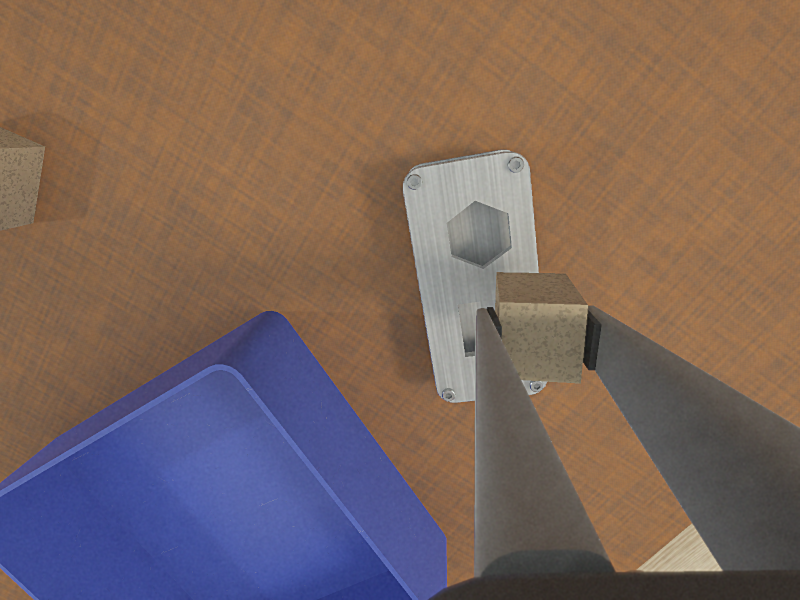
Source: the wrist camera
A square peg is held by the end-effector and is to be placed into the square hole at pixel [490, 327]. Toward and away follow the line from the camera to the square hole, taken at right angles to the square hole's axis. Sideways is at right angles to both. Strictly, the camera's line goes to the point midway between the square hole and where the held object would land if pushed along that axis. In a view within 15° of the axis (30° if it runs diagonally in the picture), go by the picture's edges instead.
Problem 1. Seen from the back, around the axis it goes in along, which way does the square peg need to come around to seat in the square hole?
Counterclockwise
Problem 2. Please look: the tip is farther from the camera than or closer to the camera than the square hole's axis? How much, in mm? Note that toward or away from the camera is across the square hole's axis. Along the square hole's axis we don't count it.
closer, 13 mm
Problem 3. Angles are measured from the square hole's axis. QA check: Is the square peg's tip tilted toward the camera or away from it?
The tip is tilted 5° away from the camera.
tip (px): x=528, y=304
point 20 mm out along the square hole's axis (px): x=495, y=347
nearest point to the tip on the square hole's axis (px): x=495, y=347
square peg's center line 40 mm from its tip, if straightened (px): x=551, y=349
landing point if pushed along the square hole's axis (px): x=520, y=288
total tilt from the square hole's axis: 6°
